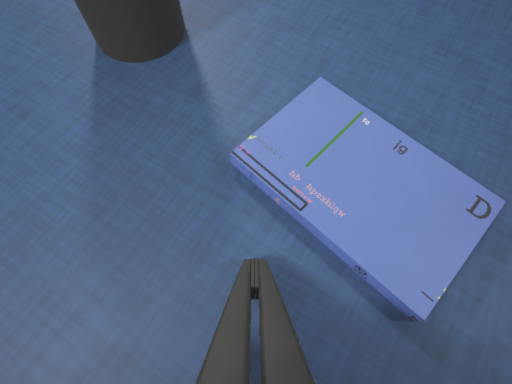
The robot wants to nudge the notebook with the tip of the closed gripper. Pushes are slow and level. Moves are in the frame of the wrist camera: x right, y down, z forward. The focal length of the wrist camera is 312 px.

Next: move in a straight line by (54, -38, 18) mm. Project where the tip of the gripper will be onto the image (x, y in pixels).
(347, 192)

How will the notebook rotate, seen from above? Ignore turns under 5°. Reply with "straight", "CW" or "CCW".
straight
